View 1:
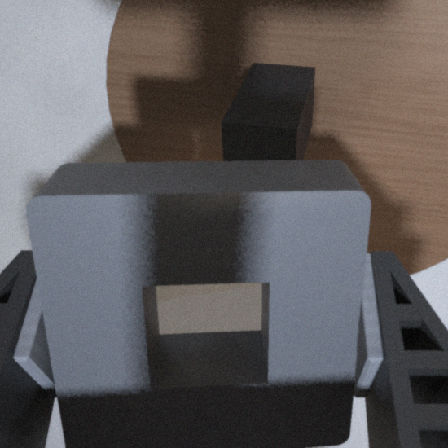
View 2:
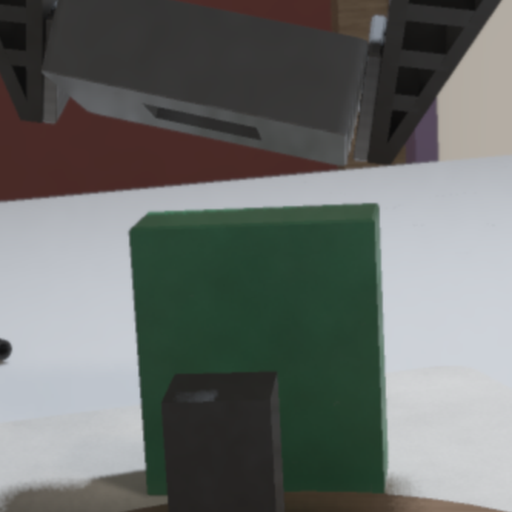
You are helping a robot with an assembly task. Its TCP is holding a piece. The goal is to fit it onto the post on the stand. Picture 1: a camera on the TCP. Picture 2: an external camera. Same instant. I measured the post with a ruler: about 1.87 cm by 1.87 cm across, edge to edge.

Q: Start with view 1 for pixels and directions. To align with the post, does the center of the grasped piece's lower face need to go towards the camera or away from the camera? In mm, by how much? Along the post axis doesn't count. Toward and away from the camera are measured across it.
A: 0 mm
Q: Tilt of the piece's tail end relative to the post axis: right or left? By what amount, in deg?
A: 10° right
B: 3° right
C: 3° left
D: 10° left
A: A
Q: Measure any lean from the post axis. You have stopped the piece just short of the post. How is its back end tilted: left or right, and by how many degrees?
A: Right, 10°
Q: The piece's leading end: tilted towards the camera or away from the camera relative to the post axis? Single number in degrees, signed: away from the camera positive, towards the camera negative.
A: +18
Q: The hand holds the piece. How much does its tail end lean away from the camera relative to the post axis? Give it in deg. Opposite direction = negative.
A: -18
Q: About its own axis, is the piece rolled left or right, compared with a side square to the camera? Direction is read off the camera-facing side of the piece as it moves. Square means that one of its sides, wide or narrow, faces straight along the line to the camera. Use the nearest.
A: left
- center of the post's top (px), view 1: (259, 158)
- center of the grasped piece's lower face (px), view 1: (209, 288)
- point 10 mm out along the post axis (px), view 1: (250, 180)
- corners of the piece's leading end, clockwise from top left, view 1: (53, 162), (349, 159), (333, 387), (87, 400)
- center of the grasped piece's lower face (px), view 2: (204, 122)
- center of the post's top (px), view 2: (220, 386)
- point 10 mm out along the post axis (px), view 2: (217, 331)
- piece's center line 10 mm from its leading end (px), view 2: (217, 64)
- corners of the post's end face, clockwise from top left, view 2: (174, 374), (277, 371), (270, 399), (160, 402)
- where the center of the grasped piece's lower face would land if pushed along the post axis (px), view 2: (219, 386)
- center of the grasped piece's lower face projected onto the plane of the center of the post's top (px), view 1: (258, 159)
